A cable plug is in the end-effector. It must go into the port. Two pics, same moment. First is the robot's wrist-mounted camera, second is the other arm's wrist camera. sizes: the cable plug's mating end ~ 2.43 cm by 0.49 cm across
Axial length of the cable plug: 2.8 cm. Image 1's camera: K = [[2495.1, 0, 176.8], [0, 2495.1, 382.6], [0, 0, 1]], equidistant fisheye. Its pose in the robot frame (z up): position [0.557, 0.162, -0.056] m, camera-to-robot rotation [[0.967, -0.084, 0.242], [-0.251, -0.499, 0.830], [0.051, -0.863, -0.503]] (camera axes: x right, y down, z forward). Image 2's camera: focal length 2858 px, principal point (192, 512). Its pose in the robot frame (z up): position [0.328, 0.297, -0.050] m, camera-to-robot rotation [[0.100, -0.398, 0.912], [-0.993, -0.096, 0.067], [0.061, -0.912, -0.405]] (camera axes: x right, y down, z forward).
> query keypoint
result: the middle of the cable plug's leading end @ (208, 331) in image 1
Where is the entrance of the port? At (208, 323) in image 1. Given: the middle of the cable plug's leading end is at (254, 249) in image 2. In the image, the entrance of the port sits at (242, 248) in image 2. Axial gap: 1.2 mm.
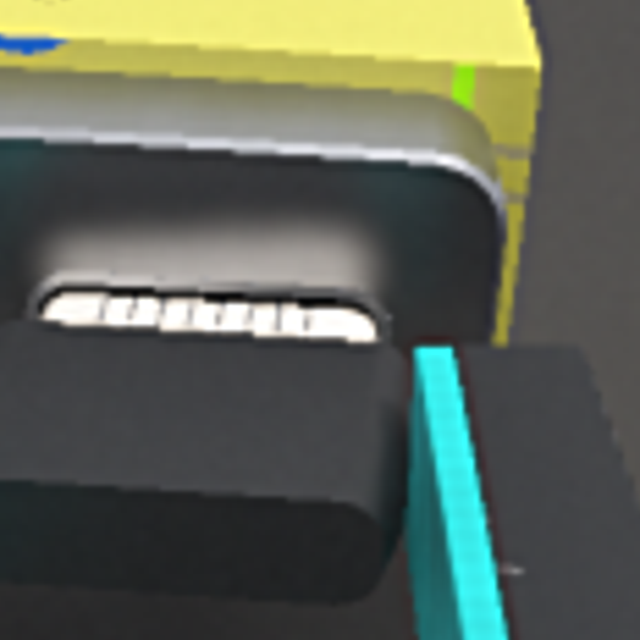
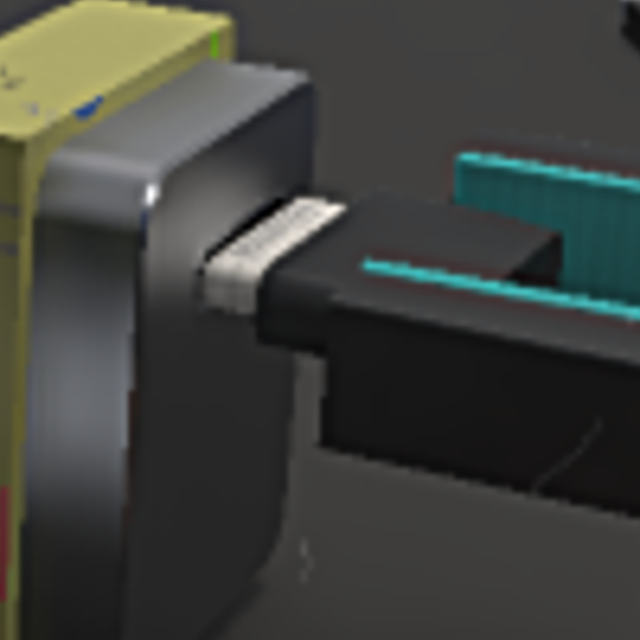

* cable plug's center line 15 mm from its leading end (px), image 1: (183, 436)
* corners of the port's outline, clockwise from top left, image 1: (41, 281), (378, 301), (371, 365), (40, 345)
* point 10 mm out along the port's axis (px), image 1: (205, 393)
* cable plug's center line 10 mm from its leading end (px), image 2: (343, 269)
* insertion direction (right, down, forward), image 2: [-0.92, -0.20, 0.32]
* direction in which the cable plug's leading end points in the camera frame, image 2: [-0.89, -0.23, 0.40]
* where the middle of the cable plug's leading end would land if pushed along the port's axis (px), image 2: (242, 247)
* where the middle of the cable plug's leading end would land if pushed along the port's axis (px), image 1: (208, 322)
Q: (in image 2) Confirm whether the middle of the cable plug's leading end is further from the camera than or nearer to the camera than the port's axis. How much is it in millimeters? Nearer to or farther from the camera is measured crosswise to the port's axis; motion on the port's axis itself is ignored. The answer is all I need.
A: 0.0 mm
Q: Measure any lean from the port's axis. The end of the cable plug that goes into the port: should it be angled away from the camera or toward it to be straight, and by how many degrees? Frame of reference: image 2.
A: Toward the camera, 5°
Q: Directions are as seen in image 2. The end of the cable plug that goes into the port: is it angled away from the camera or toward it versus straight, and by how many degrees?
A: Away from the camera, 5°
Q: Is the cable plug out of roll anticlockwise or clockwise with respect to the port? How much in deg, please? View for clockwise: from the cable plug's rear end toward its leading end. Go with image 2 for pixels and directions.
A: 3° anticlockwise
